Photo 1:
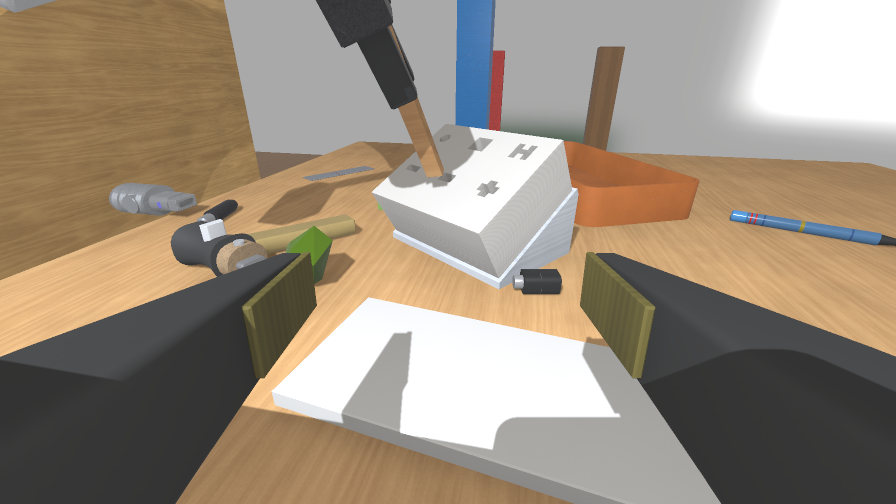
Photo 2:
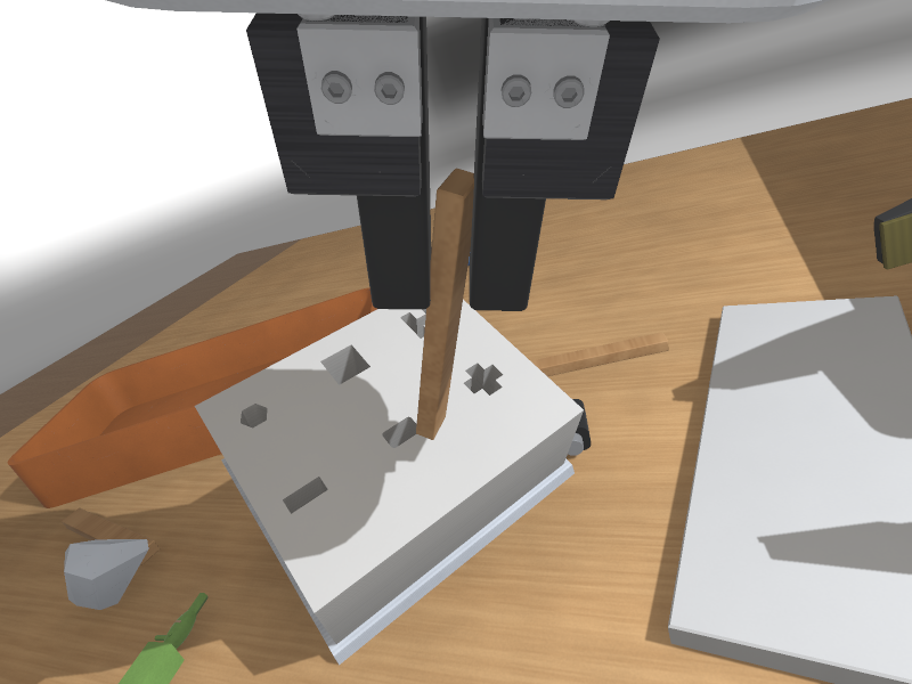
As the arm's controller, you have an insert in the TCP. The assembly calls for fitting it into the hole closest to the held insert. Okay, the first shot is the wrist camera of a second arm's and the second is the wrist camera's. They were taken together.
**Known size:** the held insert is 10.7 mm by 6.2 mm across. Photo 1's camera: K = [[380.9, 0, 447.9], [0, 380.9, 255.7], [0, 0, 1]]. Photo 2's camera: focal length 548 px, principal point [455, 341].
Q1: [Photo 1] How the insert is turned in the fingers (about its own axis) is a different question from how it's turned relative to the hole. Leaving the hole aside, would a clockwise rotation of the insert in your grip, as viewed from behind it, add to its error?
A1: Yes
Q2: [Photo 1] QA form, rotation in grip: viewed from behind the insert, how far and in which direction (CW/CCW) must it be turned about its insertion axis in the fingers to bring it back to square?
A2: 21.4° CCW
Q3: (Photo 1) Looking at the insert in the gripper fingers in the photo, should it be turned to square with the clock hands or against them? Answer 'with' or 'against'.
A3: against
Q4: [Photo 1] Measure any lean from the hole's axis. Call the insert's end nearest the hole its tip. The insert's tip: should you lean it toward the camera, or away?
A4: toward
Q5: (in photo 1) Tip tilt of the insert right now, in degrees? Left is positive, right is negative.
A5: +3.8°
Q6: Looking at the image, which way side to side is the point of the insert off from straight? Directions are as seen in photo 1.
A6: Left
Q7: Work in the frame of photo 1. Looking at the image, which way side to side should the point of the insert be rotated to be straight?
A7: Right
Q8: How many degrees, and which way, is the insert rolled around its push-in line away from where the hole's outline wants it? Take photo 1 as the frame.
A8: 29.9° counterclockwise.
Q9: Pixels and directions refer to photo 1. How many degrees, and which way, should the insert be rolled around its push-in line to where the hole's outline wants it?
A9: 29.9° clockwise.
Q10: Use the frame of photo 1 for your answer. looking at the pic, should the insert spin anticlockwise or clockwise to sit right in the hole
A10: clockwise
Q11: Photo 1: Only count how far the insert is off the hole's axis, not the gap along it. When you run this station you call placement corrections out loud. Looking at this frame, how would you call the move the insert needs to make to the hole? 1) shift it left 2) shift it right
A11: 2
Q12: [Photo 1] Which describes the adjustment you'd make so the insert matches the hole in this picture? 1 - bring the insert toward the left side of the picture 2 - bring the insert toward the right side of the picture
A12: 2
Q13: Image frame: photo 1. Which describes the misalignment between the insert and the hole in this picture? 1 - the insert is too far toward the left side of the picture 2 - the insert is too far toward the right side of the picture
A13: 1
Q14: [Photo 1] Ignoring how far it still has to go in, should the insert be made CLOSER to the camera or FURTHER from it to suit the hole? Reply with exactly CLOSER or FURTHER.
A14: FURTHER
